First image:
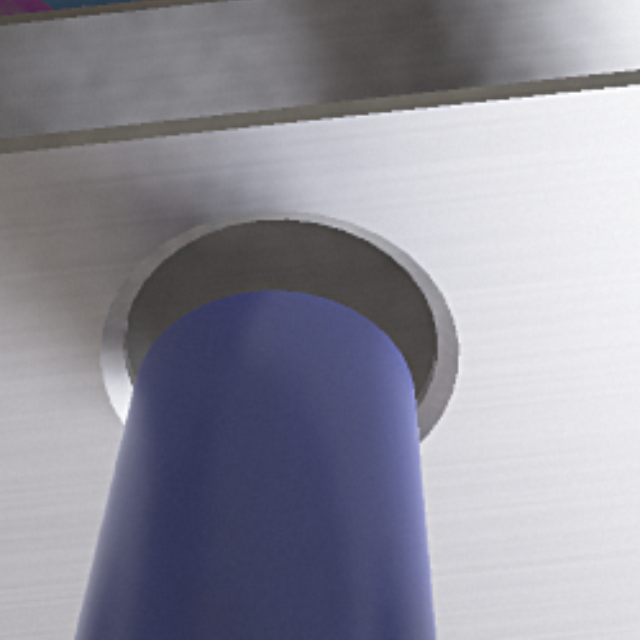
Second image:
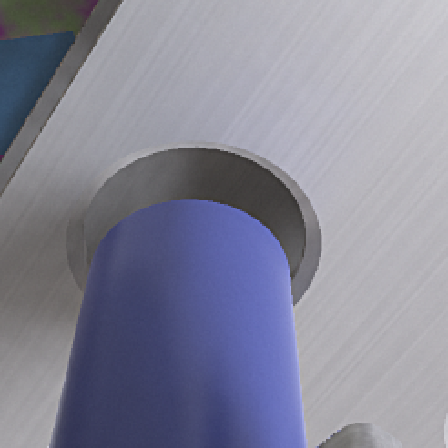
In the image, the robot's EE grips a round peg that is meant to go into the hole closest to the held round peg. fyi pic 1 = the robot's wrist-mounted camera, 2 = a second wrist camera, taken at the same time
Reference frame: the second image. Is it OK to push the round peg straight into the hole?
Yes. It's lined up and straight, so guide it straight in.
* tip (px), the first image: [274, 405]
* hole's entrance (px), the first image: [280, 362]
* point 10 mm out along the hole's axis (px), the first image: [275, 445]
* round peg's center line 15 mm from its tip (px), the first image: [264, 552]
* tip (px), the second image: [189, 281]
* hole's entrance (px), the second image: [194, 249]
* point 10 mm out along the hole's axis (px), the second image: [190, 307]
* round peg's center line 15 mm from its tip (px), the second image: [183, 385]
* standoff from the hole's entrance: 6 mm
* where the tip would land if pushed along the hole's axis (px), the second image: [192, 249]
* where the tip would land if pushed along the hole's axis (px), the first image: [277, 360]
